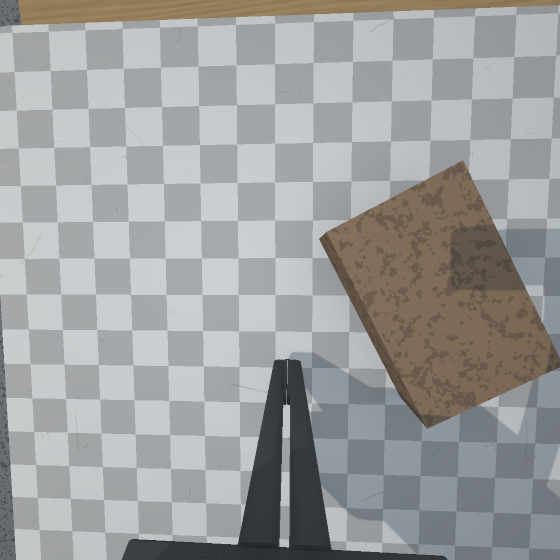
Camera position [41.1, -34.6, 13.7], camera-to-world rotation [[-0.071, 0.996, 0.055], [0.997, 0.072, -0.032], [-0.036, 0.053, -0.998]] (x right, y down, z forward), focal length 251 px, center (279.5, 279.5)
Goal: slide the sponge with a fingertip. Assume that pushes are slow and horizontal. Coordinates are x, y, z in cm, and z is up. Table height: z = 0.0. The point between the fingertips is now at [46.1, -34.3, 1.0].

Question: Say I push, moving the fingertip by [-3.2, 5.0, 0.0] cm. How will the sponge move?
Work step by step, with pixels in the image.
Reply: The push goes from [287, 363] to [391, 309].
In the image, it goes mostly right.
The center of mass is at [427, 294].
The push's line passes through the center of mass.
Pushing right, through the center of mass, slides it with almost no turn.
Answer: It slides along with almost no turn.
